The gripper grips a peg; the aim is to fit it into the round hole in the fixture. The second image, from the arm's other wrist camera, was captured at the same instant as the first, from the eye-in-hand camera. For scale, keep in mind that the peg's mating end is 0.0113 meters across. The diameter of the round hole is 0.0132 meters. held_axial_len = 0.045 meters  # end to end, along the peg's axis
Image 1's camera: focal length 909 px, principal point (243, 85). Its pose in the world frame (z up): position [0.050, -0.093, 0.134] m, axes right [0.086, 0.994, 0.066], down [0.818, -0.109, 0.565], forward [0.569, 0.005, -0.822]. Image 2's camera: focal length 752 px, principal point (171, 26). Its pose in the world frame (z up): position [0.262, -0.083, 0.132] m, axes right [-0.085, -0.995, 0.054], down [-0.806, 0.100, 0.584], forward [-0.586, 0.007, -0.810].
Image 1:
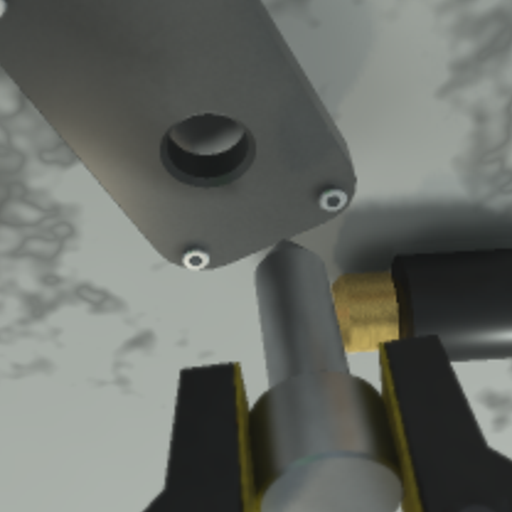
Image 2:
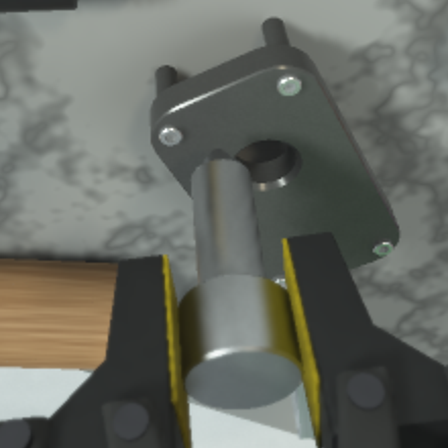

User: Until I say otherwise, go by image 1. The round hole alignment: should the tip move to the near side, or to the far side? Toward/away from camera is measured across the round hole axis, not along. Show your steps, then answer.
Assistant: Image 1: tip at (284, 245), round hole at (208, 151)
Image 2: tip at (217, 152), round hole at (266, 165)
Let g be the gap along the axis, d the offset away from image 1's camera, and s the offset to the right in image 1
s ≈ 10.8 mm
In image 1 it looks 15.9 mm out along the axis: 0.62 g + 0.78 d - 0.05 s = 15.9
In image 2 it looks -4.2 mm out along the axis: 0.74 g - 0.67 d - 0.1 s = -4.2
Solving: g = 8.6 mm, d = 14.2 mm
Answer: Near side
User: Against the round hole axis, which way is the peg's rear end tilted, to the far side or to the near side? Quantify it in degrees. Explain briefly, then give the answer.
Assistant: If it were straight, the peg would be seen about 45° from end-on
It's seen about 43° from end-on
Its rear end leans 45 - 43 = 2° to the near side, so its tip points to the far side
Answer: Near side, 2 degrees
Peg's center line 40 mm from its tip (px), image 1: (324, 463)
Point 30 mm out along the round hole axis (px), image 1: (215, 291)
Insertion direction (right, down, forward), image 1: [-0.07, -0.57, 0.82]
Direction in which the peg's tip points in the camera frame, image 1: [-0.09, -0.53, 0.84]
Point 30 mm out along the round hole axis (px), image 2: (291, 286)
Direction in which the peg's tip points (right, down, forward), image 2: [-0.03, -0.61, 0.79]
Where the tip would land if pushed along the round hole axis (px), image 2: (213, 122)
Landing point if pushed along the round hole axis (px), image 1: (279, 209)
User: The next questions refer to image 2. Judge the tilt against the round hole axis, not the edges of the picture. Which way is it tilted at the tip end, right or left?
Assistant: right
